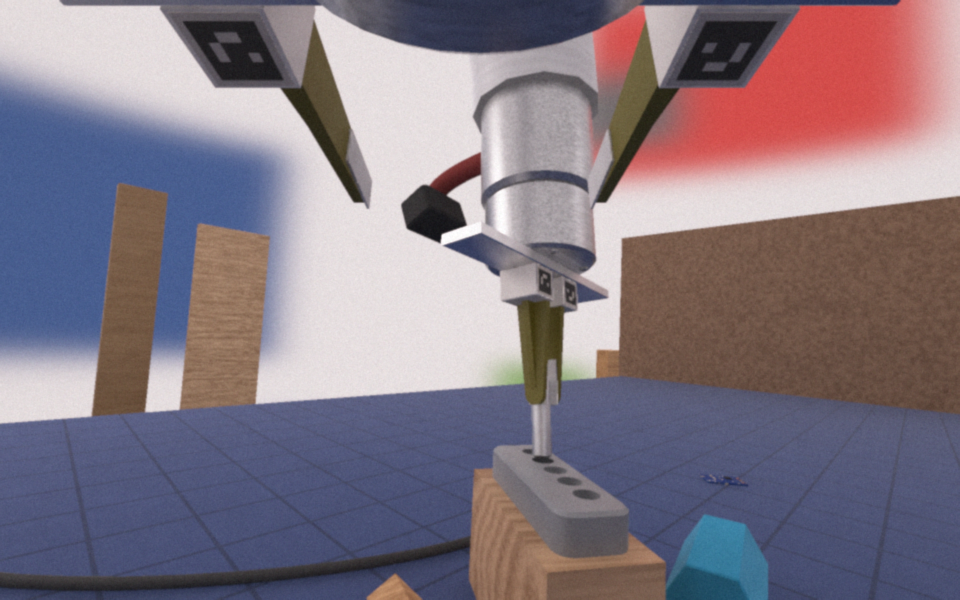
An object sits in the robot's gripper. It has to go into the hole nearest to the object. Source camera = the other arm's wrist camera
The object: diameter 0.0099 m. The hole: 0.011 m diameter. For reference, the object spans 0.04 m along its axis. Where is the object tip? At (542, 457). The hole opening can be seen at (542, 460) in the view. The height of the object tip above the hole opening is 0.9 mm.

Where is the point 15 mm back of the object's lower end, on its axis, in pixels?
(541, 426)

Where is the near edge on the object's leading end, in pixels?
(542, 457)

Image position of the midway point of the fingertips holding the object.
(543, 404)

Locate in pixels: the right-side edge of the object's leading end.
(549, 457)

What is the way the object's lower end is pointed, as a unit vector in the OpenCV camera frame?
[-0.01, 0.97, -0.26]

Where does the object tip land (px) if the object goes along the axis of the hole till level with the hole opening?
(542, 459)

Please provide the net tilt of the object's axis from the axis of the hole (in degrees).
11
